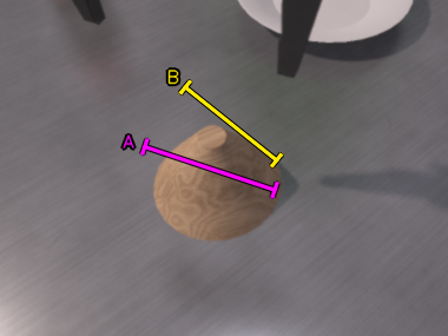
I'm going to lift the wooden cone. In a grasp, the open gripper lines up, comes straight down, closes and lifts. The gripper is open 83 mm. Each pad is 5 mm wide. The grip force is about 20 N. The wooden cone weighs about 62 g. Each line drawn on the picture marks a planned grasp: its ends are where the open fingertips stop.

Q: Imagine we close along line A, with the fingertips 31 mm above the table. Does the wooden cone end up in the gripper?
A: No.
